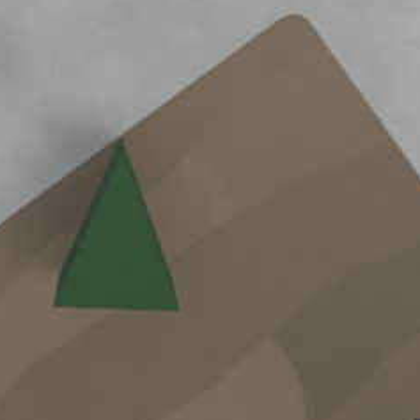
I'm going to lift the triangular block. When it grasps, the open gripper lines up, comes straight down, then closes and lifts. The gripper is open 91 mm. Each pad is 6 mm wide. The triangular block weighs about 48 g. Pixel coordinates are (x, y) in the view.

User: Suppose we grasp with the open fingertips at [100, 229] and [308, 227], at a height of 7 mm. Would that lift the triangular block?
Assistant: No.
